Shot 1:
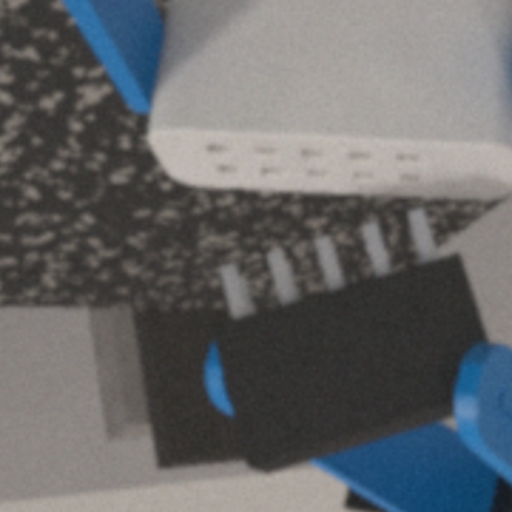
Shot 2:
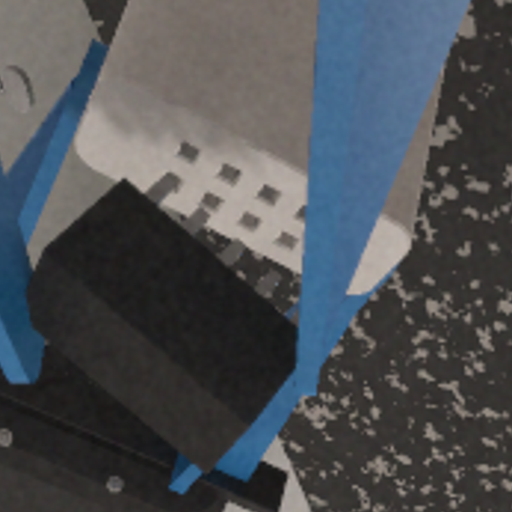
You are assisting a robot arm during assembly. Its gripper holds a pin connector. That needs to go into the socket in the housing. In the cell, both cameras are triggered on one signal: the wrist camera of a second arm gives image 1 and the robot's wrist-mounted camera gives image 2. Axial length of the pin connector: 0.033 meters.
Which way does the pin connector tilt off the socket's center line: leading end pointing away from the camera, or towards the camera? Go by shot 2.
Away
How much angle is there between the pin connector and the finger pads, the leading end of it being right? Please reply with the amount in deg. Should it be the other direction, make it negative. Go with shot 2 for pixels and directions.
25
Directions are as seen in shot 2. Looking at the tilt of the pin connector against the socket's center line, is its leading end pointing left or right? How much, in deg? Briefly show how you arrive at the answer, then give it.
Leading end at [228, 260]
30 mm back along its center line: [137, 358]
If it were straight, that would be at [188, 399]
The difference has a component of 59.5 px left
At about 6.2 px/mm, that's 59.5 / 6.2 = 9.6 mm
Its tail end leans asin(9.6 / 30) = 19° that way, so its leading end points right
Answer: Right, 19 degrees
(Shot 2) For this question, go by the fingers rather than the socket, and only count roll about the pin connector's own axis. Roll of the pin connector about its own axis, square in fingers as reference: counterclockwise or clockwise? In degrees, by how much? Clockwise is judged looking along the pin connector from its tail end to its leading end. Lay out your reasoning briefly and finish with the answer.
Across its leading end, its midline runs from [153, 194] to [303, 324]
Square in the fingers, that would run from [145, 233] to [317, 288]
So it's rolled about 29° clockwise
Answer: Clockwise, 29 degrees
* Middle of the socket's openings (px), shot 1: [316, 165]
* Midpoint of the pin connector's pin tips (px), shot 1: [325, 246]
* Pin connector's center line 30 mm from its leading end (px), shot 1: [375, 417]
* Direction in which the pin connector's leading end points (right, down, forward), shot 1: [-0.29, -0.93, 0.24]
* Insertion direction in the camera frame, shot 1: [0.06, -0.95, 0.31]
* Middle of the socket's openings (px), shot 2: [258, 208]
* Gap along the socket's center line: 14.5 mm
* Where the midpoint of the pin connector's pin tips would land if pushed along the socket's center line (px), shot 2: [246, 199]
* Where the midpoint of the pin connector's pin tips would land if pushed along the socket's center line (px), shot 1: [332, 167]
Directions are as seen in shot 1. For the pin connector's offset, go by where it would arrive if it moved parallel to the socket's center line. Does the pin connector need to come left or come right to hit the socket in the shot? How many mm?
Left, 2.8 mm
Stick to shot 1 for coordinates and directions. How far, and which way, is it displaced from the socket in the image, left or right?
2.8 mm right
